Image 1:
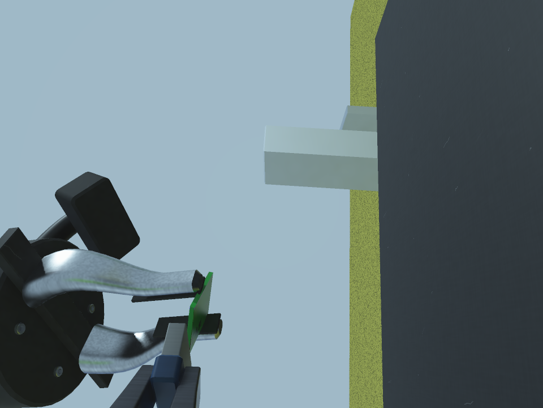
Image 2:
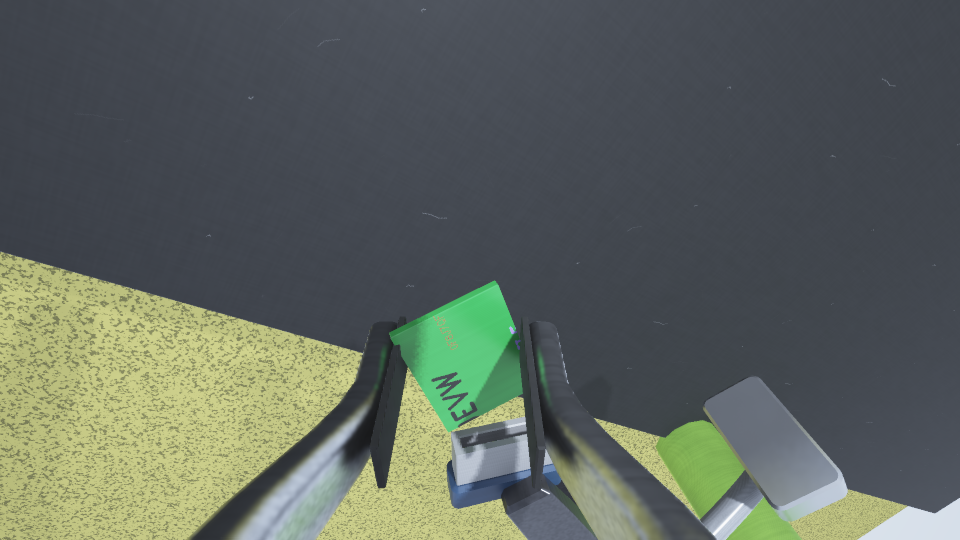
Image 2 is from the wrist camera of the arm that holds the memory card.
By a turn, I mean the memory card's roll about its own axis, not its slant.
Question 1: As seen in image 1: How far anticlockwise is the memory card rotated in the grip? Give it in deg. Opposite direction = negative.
-19
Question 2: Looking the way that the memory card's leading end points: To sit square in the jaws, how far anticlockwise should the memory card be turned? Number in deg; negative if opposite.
-19
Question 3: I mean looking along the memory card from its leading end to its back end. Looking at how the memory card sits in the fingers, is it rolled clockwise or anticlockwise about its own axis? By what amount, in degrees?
clockwise, 19°
